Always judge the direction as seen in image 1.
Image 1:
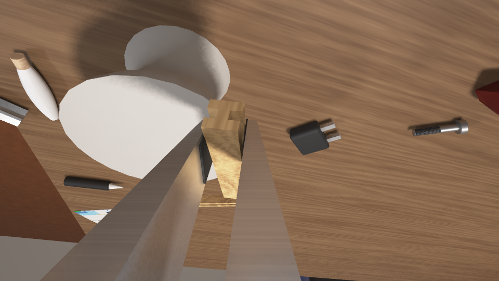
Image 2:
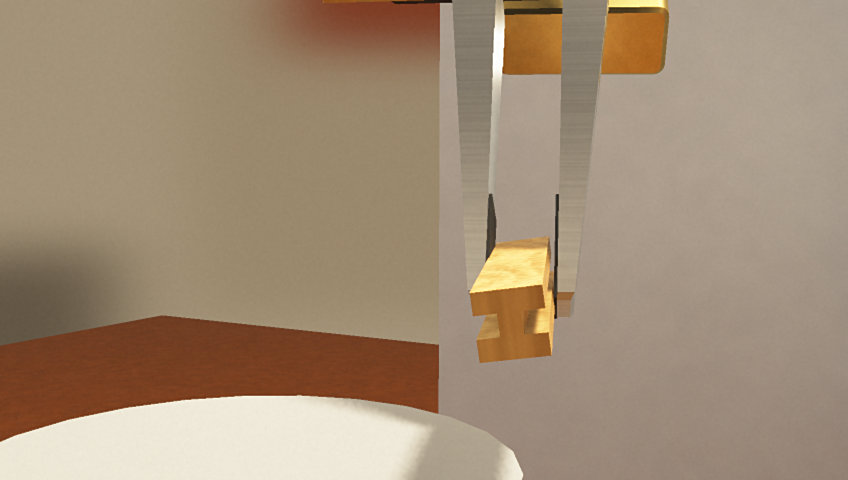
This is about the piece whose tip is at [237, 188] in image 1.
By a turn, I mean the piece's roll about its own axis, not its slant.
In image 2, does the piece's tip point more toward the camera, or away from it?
toward
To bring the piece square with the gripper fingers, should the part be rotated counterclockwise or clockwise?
counterclockwise
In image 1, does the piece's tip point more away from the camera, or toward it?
away
